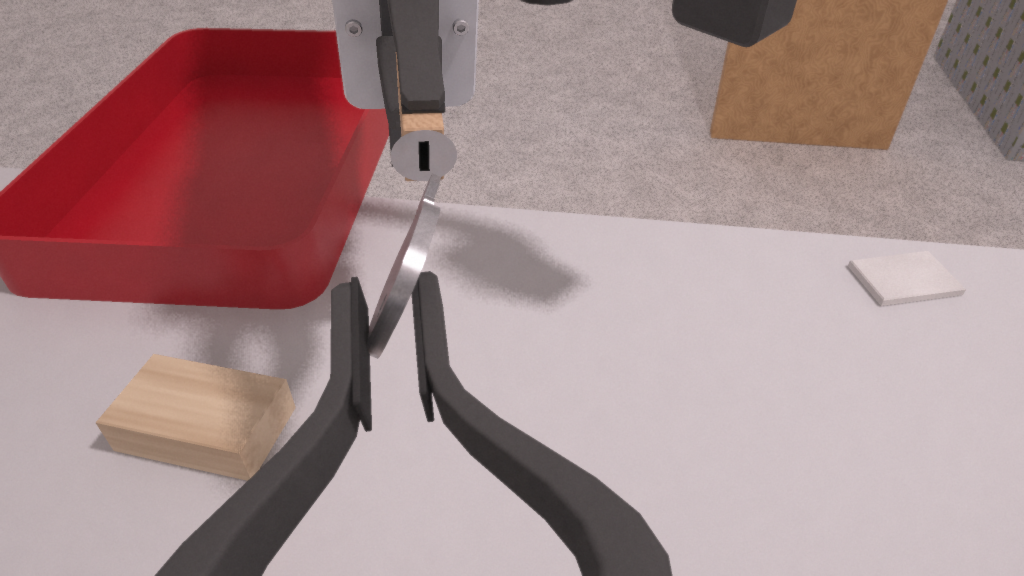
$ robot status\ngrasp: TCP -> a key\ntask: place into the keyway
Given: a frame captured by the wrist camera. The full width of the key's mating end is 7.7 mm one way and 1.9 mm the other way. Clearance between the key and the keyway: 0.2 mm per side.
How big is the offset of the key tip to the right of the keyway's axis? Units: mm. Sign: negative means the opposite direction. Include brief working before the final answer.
Leading end at (434, 179), keyway at (424, 156)
Gap along the axis ≈ 9.0 mm
Pushed straight in, it lands at (430, 149)
Its miss has a component of 7.5 px to the right
Scale that way ≈ 4.87 px/mm
Offset = 7.5 / 4.87 = 1.5 mm
So: 1.5
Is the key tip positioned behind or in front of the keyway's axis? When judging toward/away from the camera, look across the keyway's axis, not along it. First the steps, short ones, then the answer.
Leading end at (434, 179), keyway at (424, 156)
Gap along the axis ≈ 9.0 mm
Pushed straight in, it lands at (430, 149)
Its miss has a component of 6.3 px toward the viewer
Scale that way ≈ 3.76 px/mm
Offset = 6.3 / 3.76 = 1.7 mm
So: in front
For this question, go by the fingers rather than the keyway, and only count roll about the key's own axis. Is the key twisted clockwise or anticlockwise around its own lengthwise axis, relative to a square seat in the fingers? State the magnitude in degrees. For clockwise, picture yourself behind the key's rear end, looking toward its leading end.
29 deg clockwise
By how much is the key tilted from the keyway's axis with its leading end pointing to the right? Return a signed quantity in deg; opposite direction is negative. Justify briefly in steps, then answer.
Leading end at (434, 179)
30 mm back along its center line: (401, 277)
If it were straight, that would be at (448, 298)
The difference has a component of 44.1 px to the left
At about 5.98 px/mm, that's 44.1 / 5.98 = 7.4 mm
Its rear end leans asin(7.4 / 30) = 14° that way, so its leading end points to the right
So: 14
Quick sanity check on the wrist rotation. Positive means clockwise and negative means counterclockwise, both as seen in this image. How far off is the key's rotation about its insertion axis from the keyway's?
21°
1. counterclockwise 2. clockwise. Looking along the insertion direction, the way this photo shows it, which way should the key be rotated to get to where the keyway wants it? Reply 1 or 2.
1
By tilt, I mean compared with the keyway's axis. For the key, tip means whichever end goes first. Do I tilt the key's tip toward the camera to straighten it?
Yes.
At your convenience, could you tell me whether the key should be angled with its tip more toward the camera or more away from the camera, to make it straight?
Toward
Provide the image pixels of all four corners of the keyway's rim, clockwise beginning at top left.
(418, 141), (429, 140), (429, 170), (419, 171)
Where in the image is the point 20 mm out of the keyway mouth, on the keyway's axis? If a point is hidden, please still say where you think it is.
(431, 226)
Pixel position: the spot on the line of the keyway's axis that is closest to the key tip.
(427, 186)
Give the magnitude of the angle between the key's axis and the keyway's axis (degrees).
18
